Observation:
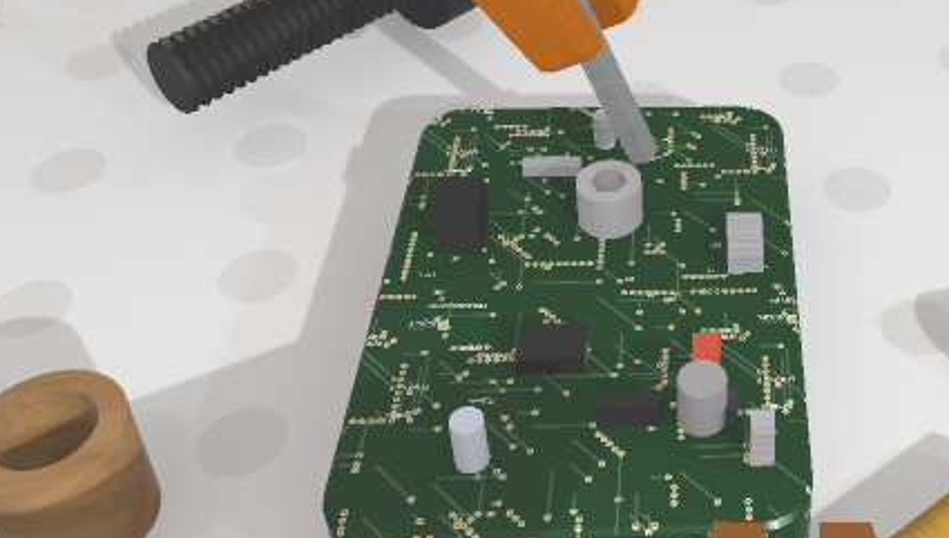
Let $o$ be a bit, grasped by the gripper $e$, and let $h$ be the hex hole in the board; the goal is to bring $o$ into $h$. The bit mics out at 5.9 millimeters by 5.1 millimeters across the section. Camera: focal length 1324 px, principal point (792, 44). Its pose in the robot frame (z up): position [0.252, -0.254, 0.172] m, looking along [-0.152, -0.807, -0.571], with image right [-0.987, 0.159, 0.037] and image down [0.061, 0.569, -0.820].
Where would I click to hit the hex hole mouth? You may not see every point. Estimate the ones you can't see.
(608, 180)
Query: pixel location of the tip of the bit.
(642, 152)
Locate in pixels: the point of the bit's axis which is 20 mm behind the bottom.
(605, 76)
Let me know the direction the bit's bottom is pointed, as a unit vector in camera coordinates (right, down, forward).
[0.22, 0.67, 0.71]
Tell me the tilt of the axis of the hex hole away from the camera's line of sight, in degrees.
49.4°
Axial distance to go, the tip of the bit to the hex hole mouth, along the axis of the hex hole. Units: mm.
0.9 mm
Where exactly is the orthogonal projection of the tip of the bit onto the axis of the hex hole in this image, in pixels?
(608, 176)
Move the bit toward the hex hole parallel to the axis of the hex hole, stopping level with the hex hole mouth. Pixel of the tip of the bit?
(642, 156)
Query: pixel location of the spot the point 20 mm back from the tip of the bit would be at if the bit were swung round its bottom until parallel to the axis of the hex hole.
(639, 58)
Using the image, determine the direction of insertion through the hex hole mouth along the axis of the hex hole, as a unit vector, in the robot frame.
[0.00, 0.00, -1.00]
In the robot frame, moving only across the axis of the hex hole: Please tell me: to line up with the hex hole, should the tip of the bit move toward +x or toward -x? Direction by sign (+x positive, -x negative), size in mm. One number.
6.1
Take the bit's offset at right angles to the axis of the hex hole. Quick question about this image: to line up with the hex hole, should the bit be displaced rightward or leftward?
It should be displaced leftward.
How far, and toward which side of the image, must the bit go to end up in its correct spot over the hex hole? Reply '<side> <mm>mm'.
left 5.9mm
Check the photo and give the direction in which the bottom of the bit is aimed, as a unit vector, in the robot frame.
[-0.28, -0.15, -0.95]
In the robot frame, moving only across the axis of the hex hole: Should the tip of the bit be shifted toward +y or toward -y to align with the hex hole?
+y
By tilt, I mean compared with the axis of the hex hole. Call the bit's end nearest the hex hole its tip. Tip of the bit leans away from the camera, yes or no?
Yes
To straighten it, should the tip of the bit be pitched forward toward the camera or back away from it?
The tip should be pitched forward toward the camera.
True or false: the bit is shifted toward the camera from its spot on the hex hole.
False
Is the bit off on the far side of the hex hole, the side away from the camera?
Yes
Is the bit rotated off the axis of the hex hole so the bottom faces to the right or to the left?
Right
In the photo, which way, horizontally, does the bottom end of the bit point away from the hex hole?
Right
